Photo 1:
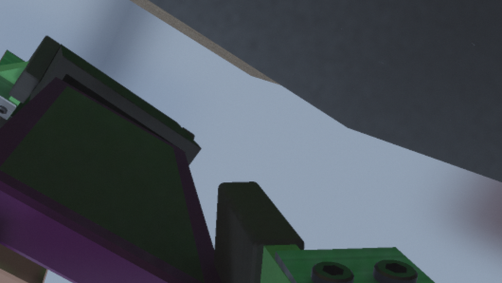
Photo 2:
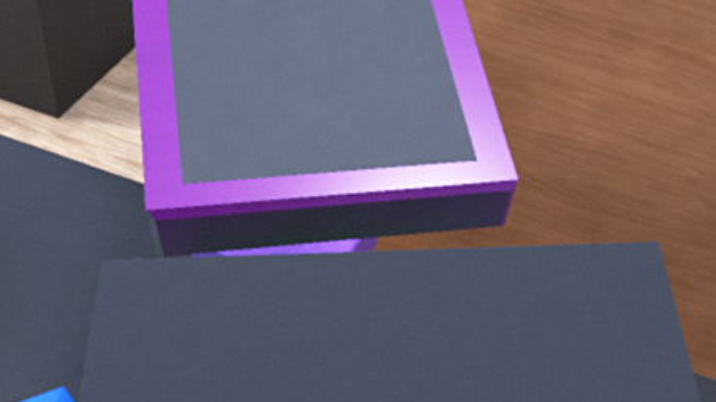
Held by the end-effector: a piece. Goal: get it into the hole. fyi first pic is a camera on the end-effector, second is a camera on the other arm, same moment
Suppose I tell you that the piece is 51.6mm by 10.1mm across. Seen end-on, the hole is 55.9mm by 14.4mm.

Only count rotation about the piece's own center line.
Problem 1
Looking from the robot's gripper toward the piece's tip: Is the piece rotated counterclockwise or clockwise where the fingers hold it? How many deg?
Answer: 31 deg clockwise
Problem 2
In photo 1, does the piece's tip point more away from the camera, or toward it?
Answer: Away
